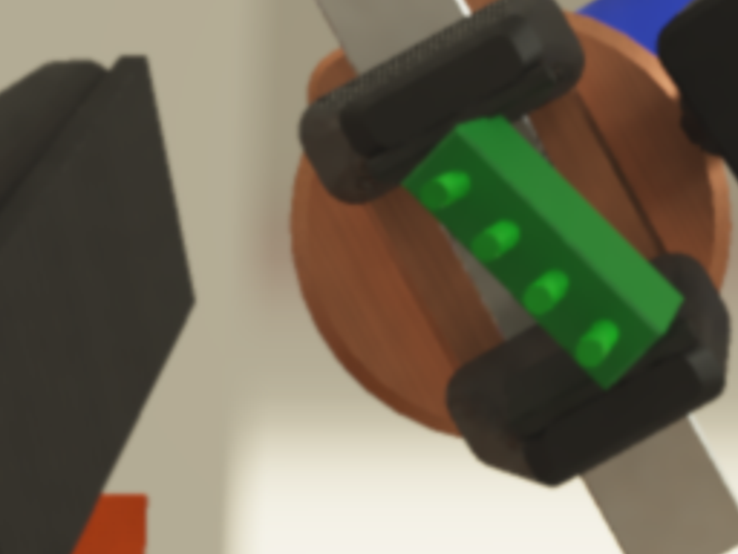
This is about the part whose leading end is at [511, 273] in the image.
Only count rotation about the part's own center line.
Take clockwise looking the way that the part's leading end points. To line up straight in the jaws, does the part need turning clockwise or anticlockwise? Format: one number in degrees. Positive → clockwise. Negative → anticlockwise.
-16
